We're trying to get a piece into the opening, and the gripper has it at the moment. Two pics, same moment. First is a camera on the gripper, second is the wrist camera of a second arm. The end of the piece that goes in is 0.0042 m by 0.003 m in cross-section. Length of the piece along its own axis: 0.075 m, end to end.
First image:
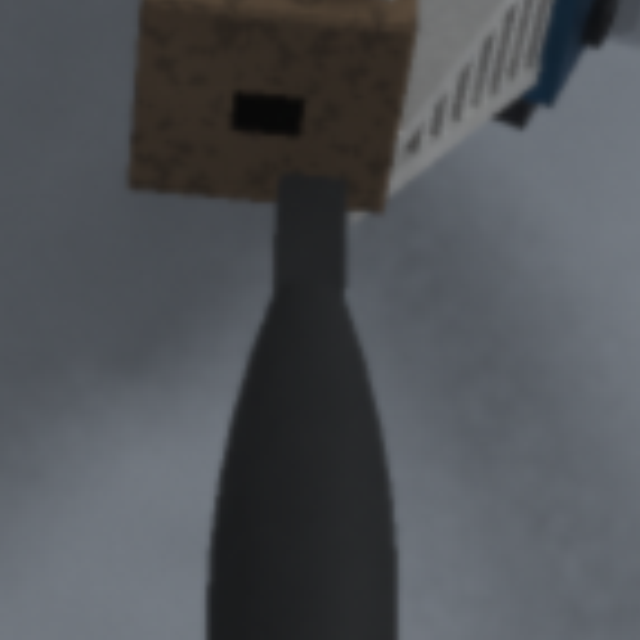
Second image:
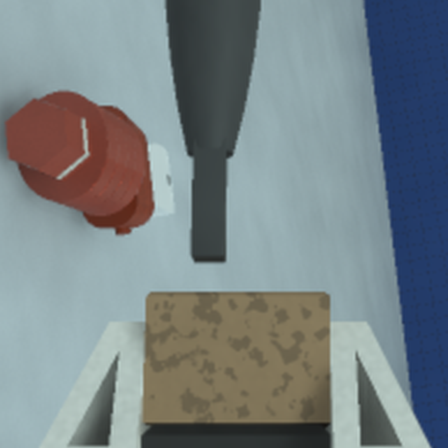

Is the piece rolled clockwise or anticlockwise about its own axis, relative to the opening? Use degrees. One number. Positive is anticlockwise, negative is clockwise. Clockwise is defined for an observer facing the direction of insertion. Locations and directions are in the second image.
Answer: 0
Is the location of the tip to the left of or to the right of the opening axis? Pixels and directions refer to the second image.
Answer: Left
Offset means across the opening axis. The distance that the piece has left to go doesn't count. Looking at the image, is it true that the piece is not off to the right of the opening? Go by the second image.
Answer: Yes
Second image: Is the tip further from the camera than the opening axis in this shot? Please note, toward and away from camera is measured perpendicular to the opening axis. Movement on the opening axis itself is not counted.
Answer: No
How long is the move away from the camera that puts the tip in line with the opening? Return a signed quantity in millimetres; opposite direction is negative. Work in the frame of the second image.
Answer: 3.0
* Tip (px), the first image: (310, 192)
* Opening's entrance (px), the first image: (267, 114)
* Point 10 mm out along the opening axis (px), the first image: (263, 223)
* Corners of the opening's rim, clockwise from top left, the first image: (234, 90), (306, 97), (300, 137), (229, 130)
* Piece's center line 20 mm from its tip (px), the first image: (305, 428)
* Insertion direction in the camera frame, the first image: [0.00, -0.76, 0.65]
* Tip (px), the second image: (208, 259)
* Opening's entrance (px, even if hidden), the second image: (240, 303)
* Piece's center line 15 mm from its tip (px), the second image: (211, 104)
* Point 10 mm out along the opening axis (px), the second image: (241, 199)
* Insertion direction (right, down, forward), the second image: [0.00, 0.95, -0.32]
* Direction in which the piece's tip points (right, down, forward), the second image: [0.00, 0.95, -0.32]
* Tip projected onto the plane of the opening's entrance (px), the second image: (207, 299)
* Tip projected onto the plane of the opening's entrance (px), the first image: (311, 153)
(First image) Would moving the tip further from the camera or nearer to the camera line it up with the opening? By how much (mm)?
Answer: 3.2 mm nearer
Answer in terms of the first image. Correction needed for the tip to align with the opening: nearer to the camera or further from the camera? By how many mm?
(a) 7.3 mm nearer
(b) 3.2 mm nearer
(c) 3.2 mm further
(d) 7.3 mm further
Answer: b
